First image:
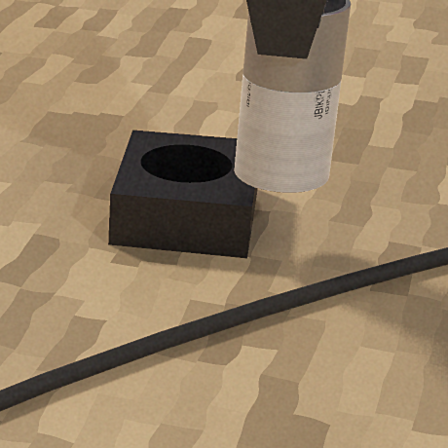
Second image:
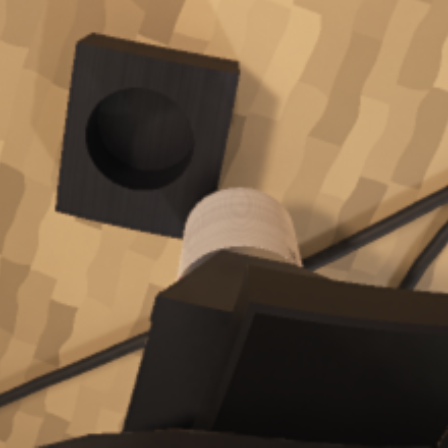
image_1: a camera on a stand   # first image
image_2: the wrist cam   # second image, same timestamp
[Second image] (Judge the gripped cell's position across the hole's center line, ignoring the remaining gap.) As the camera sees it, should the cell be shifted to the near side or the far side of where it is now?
the near side

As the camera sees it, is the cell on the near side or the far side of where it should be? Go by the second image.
the far side

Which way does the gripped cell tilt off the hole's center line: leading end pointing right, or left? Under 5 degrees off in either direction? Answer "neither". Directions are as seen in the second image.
neither

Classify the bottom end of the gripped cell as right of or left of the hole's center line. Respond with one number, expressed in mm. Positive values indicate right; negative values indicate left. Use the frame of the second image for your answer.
28

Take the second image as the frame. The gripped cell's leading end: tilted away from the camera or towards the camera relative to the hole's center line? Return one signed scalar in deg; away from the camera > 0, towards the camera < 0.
0.4

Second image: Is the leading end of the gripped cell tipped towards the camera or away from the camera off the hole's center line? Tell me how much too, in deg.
0.4 degrees away
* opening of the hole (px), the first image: (186, 163)
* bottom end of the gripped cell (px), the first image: (281, 173)
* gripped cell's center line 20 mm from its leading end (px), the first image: (288, 106)
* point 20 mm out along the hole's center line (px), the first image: (190, 99)
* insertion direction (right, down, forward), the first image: [0.01, 0.87, 0.50]
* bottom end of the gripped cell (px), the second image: (239, 235)
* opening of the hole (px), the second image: (138, 140)
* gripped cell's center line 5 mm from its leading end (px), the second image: (239, 245)
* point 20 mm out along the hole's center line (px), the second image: (124, 170)
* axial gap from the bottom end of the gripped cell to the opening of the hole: 7 mm
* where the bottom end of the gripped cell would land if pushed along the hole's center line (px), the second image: (239, 222)
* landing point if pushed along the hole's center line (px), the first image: (278, 196)
